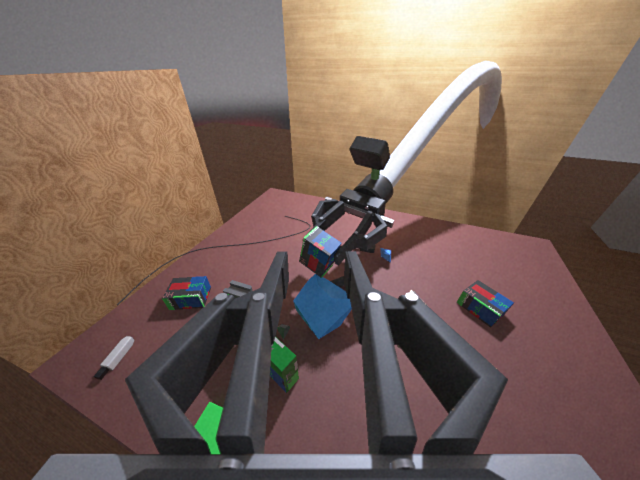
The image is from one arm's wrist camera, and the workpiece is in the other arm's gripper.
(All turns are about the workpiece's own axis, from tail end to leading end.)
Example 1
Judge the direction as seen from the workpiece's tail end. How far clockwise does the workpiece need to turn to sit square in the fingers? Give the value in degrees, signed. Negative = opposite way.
+15
